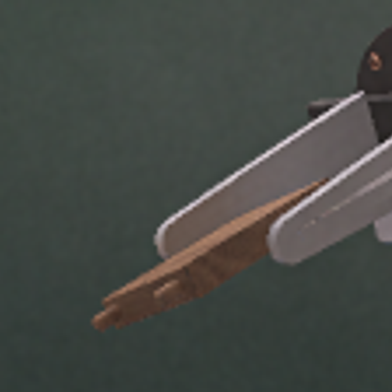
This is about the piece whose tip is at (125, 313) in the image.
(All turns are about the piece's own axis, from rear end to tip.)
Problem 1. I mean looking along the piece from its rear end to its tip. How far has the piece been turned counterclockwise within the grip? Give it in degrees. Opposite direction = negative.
-15

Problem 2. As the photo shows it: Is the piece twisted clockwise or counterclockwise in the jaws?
counterclockwise
